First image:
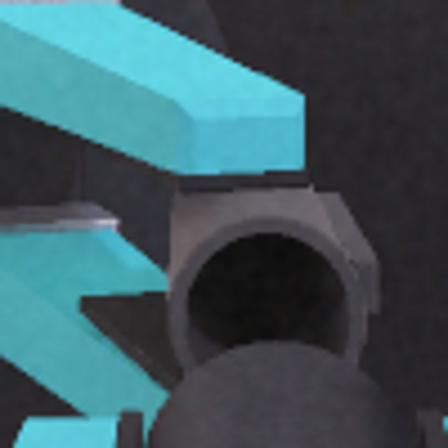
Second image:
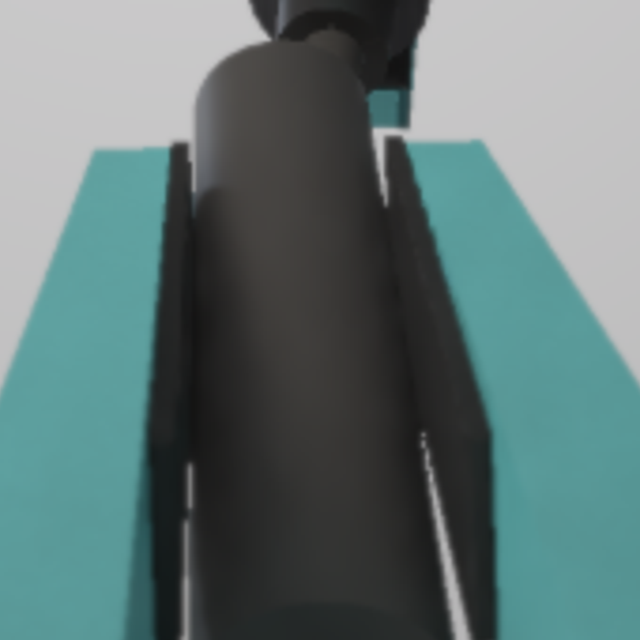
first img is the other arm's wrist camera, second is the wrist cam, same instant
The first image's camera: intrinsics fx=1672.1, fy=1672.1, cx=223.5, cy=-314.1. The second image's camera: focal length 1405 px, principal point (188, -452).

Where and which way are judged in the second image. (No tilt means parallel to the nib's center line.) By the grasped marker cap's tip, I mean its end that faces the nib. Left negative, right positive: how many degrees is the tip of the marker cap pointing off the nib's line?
-8°
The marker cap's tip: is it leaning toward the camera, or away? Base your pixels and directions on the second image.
away
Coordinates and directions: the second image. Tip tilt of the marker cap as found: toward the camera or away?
As found, the tip is tilted 2° away from the camera.
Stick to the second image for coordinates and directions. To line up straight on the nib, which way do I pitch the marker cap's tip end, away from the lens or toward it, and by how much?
Toward the lens, 2°
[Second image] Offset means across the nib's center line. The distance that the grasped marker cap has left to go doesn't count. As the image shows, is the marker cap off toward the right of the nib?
No
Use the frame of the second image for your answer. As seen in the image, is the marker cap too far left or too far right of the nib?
Too far left
